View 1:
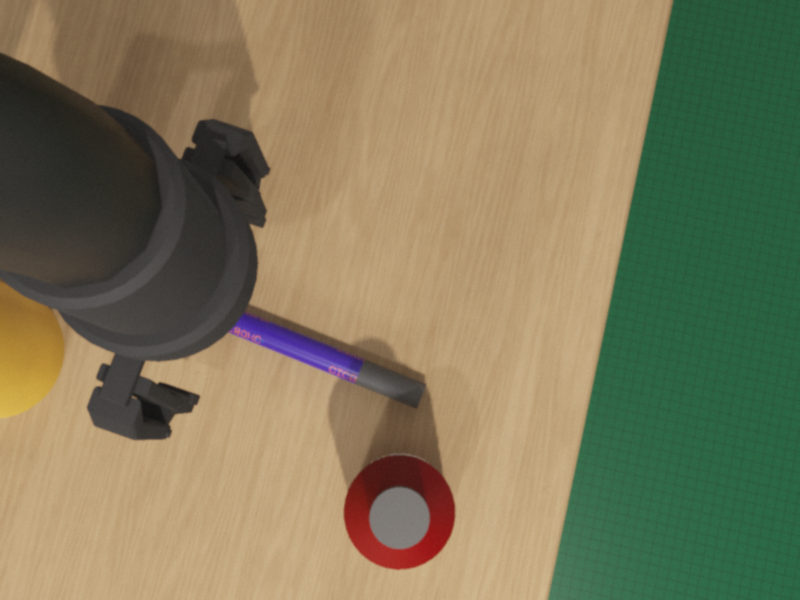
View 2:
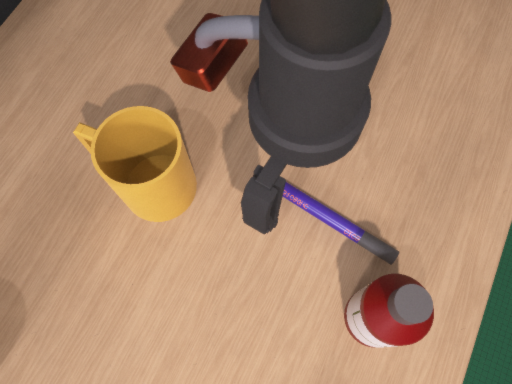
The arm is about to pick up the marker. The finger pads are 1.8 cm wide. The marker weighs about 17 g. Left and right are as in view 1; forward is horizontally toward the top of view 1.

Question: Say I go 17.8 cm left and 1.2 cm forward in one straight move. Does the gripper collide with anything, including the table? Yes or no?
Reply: Yes
